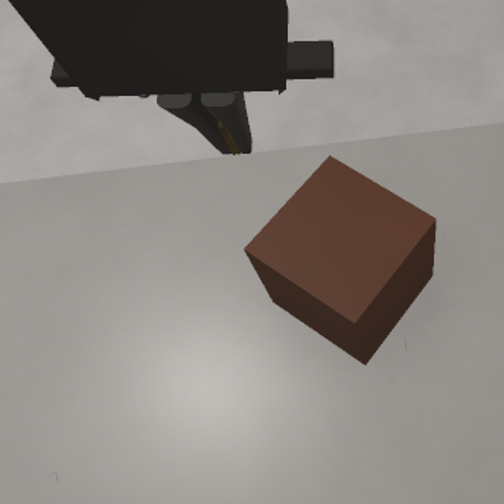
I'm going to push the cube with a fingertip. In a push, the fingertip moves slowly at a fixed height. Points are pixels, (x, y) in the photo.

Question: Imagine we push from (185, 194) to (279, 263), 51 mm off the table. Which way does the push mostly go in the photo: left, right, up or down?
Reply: right

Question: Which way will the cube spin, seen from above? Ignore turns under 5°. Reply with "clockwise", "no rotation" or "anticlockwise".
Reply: anticlockwise
